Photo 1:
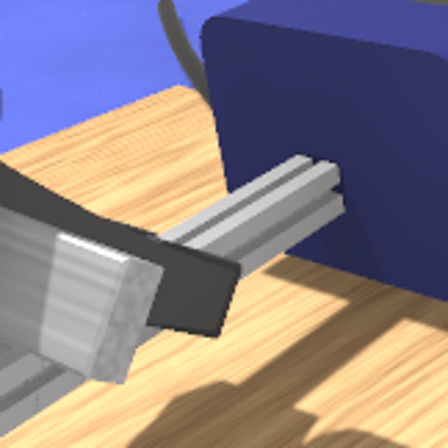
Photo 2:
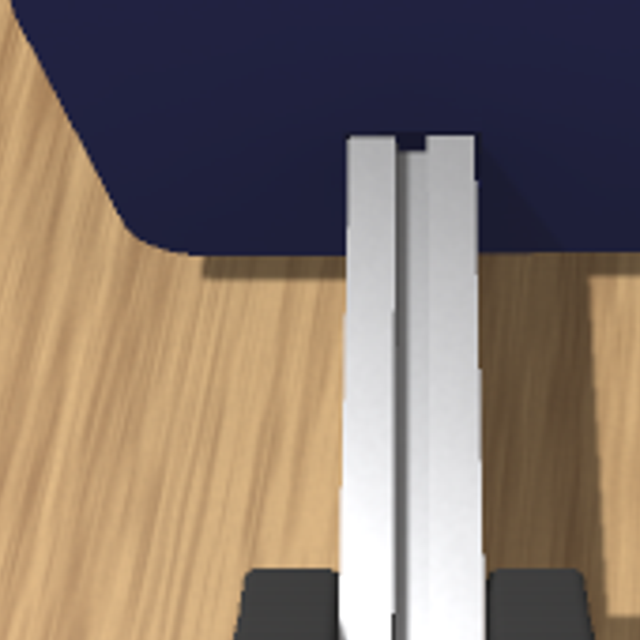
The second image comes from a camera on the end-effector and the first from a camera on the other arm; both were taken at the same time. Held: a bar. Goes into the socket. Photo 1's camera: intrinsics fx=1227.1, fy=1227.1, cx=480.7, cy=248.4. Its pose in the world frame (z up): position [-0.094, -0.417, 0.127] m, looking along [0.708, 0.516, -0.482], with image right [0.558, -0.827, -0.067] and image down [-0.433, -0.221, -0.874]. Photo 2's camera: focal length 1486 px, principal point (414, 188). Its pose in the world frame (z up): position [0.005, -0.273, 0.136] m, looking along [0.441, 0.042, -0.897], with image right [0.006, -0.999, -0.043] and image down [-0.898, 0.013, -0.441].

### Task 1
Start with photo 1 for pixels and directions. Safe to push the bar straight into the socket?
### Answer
Yes. It's lined up and straight, so slide it straight in.
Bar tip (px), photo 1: (320, 183)
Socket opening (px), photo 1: (321, 183)
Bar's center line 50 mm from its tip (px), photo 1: (122, 306)
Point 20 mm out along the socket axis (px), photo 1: (249, 227)
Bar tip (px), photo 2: (414, 165)
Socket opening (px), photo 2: (415, 163)
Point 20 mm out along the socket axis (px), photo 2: (413, 394)
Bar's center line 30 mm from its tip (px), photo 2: (414, 526)
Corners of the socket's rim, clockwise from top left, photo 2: (344, 133), (481, 131), (481, 191), (354, 193)
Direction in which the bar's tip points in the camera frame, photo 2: [0.00, -0.90, 0.44]
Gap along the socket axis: 0.0002 m
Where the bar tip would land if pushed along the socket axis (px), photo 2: (414, 162)
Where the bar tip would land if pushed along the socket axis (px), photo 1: (321, 182)
